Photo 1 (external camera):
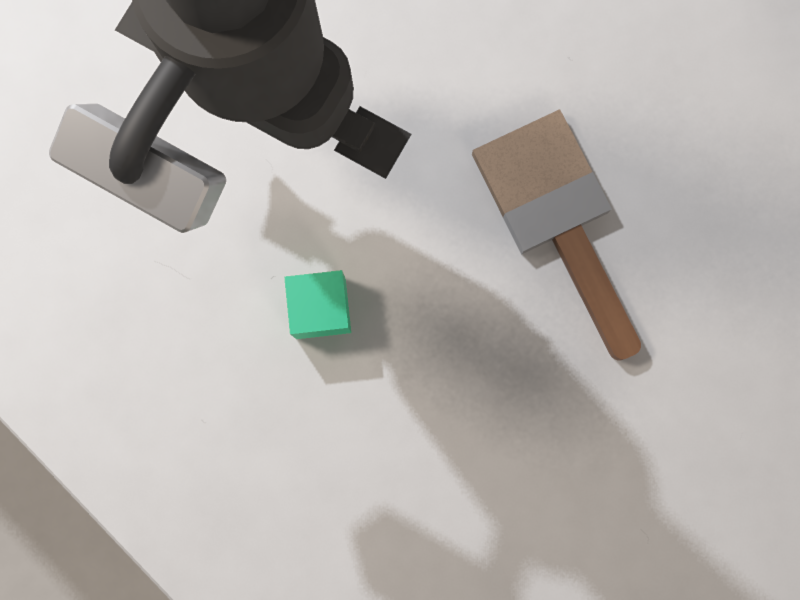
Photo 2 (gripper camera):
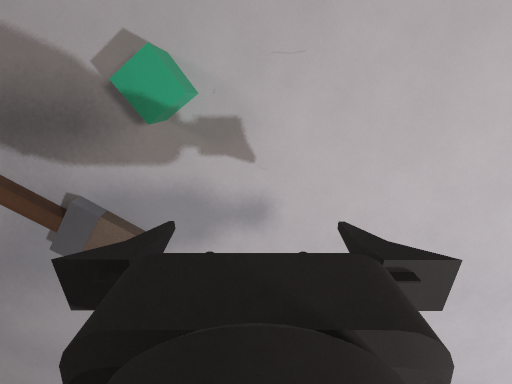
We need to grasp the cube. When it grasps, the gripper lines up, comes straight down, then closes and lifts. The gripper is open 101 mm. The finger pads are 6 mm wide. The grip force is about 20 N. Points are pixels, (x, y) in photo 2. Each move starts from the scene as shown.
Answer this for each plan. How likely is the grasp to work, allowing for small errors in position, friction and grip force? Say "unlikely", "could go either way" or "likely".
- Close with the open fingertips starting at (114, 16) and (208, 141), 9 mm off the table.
likely
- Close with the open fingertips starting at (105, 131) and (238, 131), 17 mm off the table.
unlikely
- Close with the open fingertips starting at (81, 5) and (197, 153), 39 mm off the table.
unlikely
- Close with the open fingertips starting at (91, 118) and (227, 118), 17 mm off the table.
unlikely
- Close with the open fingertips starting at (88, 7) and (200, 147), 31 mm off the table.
likely
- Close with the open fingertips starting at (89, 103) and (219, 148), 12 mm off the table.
unlikely
